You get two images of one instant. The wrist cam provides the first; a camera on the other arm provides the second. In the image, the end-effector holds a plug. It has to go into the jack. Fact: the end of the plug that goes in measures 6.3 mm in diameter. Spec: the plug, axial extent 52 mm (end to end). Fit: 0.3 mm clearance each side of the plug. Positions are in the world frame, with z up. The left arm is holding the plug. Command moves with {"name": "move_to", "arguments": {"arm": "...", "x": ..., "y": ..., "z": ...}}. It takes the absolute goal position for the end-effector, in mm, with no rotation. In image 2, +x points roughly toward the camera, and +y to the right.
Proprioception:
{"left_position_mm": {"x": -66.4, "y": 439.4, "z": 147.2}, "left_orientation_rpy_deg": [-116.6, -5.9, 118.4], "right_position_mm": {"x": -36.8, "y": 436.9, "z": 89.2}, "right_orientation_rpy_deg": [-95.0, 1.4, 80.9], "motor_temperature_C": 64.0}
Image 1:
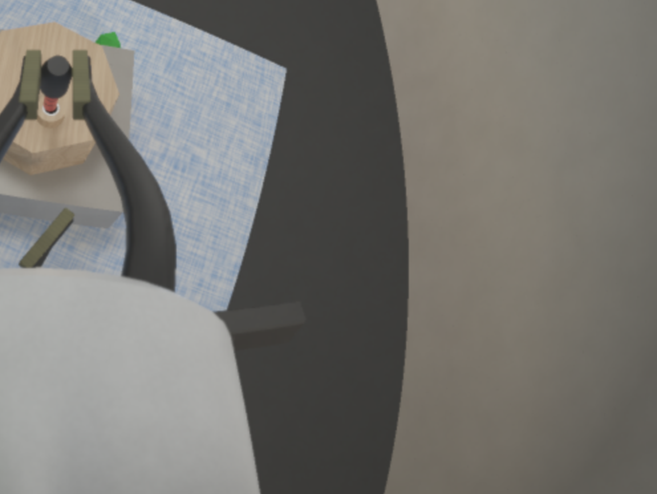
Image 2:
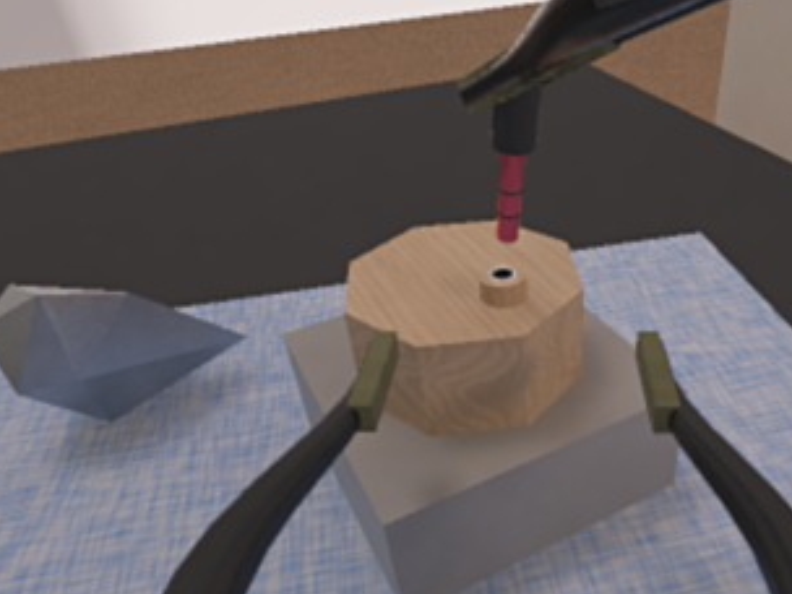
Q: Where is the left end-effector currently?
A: {"x": -66.4, "y": 439.4, "z": 147.2}
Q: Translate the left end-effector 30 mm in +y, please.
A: {"name": "move_to", "arguments": {"arm": "left", "x": -66.4, "y": 469.4, "z": 147.2}}
